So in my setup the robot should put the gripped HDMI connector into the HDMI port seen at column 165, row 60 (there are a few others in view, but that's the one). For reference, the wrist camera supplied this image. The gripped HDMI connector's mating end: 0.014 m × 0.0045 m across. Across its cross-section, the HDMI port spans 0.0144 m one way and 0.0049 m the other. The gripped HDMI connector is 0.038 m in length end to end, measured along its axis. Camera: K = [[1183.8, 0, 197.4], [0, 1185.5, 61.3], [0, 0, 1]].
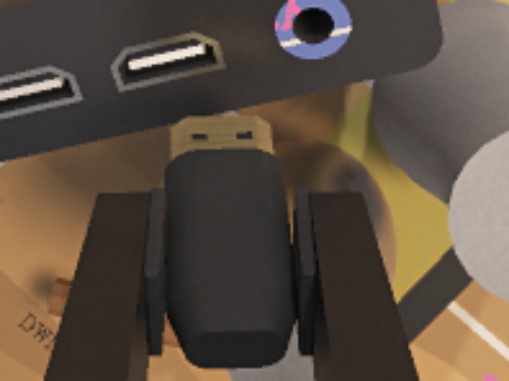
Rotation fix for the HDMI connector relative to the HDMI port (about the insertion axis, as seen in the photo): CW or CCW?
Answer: CCW
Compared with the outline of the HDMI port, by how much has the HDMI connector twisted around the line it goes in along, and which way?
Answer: Clockwise, 14°.
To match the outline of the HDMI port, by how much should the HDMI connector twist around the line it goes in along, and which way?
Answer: Anticlockwise, 14°.
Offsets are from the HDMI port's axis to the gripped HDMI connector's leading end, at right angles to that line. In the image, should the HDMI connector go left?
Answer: Yes
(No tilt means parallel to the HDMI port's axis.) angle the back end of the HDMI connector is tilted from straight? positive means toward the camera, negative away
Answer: -10°
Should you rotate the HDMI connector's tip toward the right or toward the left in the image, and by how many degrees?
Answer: Toward the right, 3°
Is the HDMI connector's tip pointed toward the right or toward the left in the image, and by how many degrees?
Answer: Toward the left, 3°
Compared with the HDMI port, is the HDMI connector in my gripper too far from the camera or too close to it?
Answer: It's too far from the camera.
